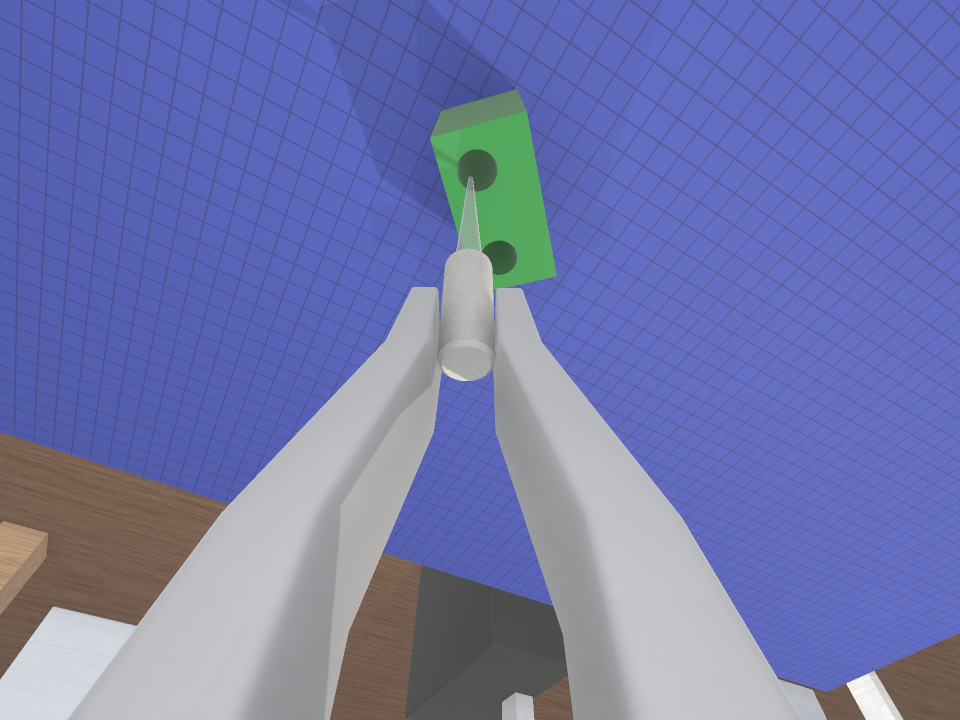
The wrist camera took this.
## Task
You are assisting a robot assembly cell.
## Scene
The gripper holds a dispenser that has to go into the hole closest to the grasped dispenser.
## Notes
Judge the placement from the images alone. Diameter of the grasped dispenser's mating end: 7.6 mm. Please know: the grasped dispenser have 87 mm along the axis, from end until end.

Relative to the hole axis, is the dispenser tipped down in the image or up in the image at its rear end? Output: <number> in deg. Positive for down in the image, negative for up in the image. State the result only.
9
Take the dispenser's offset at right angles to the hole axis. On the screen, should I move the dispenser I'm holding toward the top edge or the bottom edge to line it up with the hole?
top
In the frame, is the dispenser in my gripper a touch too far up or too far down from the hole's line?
down
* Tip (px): (470, 178)
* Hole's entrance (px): (477, 170)
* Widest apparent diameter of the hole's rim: 42 px
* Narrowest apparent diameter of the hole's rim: 40 px
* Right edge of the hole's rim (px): (497, 170)
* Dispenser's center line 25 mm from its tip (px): (469, 215)
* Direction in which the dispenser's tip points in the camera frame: [0.00, -0.70, 0.71]
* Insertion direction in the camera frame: [0.00, -0.57, 0.82]
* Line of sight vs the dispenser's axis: 24 degrees
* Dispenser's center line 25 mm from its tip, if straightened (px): (469, 201)
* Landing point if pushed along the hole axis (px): (470, 175)
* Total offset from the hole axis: 2.5 mm
